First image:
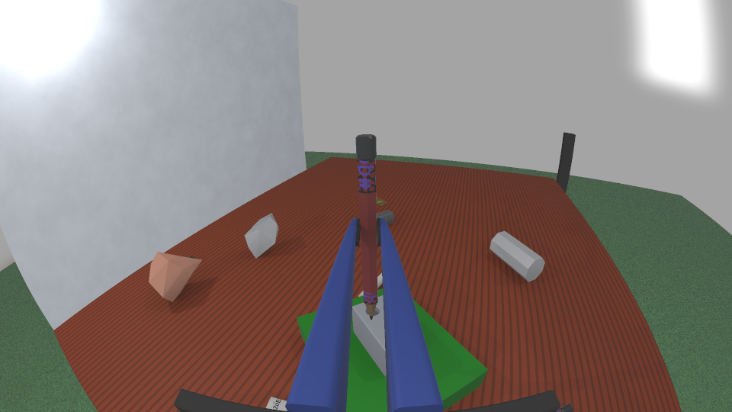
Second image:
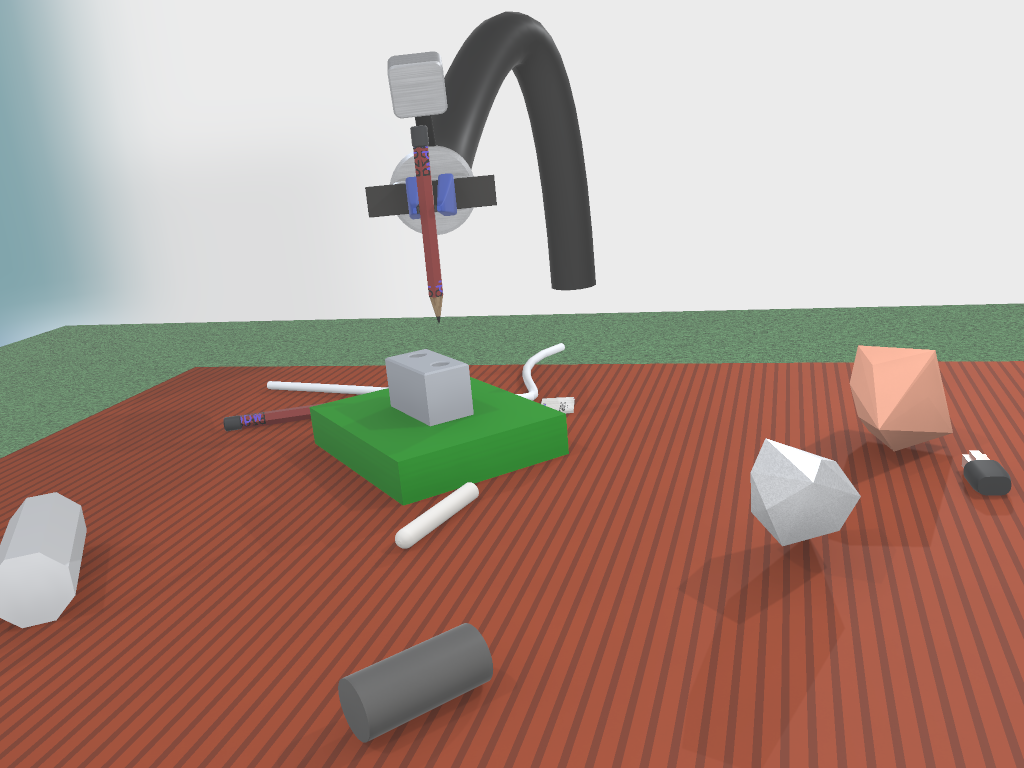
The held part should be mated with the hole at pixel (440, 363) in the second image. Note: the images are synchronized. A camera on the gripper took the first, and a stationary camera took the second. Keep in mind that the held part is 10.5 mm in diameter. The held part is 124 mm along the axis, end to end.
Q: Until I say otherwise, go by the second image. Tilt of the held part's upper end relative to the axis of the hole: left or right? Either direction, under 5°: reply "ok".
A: ok
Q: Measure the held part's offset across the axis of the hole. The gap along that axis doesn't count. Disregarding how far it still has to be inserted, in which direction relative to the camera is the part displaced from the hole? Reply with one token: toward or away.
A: away
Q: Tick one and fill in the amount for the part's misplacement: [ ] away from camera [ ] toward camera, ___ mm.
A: Away from camera, 29.6 mm
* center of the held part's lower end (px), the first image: (371, 319)
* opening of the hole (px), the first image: (372, 310)
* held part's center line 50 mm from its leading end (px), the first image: (369, 260)
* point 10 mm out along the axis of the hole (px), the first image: (372, 301)
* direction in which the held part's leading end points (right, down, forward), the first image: [0.03, 0.93, 0.38]
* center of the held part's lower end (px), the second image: (438, 322)
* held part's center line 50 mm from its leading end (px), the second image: (431, 246)
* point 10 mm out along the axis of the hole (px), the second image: (438, 348)
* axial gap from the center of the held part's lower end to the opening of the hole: 20.0 mm
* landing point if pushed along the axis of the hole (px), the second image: (442, 352)
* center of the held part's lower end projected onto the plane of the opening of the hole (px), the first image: (371, 337)
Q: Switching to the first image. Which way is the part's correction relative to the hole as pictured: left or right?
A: Right
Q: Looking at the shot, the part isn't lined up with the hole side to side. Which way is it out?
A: Left
